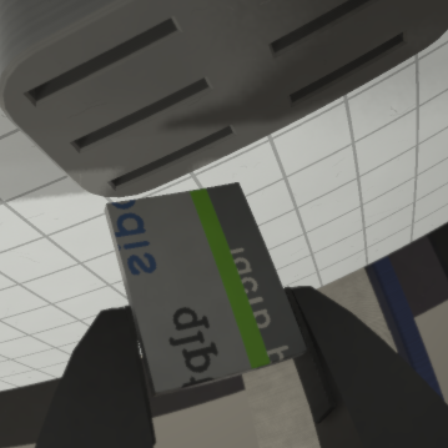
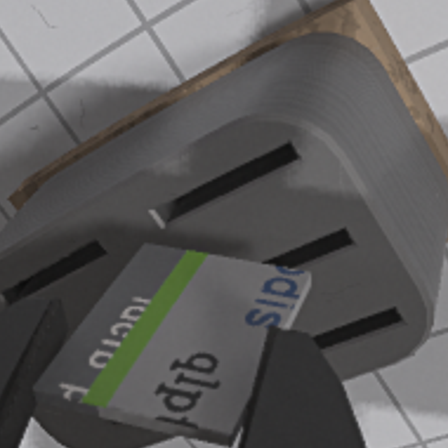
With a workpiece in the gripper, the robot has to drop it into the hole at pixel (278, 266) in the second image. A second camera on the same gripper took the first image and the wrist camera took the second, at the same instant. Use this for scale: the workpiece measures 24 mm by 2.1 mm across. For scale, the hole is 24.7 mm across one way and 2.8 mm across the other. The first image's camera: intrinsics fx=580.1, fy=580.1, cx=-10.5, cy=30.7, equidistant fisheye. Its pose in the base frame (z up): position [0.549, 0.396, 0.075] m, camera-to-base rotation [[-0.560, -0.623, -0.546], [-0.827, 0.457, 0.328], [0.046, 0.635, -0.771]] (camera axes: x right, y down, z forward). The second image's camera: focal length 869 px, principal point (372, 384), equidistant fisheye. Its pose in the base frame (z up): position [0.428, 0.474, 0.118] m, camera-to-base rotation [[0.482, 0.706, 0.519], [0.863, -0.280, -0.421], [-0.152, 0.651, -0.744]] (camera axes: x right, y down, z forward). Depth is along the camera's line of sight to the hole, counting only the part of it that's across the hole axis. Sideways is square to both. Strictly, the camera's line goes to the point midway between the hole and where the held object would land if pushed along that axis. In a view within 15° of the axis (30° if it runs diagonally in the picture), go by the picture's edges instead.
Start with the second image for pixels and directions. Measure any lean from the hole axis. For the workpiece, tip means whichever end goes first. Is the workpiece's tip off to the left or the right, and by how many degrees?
The right, 4°
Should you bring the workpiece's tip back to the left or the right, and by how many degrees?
The left, 4°
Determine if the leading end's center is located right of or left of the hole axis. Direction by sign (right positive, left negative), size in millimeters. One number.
-6.9
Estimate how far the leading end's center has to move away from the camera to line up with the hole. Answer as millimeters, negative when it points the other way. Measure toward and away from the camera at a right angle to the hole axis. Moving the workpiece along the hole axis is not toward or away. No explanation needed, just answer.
+5.4
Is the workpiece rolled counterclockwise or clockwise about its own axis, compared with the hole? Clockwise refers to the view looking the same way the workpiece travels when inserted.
clockwise
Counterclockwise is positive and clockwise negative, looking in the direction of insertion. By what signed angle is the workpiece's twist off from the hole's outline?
-34°
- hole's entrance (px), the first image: (141, 117)
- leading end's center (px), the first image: (173, 195)
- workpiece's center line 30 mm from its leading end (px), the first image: (229, 363)
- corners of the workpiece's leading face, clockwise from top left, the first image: (105, 202), (238, 181), (234, 188), (103, 209)
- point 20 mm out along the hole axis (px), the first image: (170, 217)
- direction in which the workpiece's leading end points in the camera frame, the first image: [-0.11, -0.64, 0.76]
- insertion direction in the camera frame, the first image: [-0.05, -0.64, 0.77]
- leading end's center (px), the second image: (226, 262)
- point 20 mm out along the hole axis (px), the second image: (242, 349)
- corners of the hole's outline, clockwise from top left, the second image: (208, 287), (343, 229), (353, 245), (218, 300)
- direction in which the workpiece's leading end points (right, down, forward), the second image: [0.21, -0.63, 0.75]
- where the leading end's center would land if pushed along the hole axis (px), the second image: (248, 220)
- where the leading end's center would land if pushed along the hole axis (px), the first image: (158, 143)
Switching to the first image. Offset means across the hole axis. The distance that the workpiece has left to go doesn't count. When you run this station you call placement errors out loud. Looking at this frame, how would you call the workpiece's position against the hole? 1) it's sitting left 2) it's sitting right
2
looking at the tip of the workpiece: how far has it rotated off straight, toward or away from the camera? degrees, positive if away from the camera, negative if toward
-2°
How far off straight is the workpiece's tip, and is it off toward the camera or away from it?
2°, toward the camera
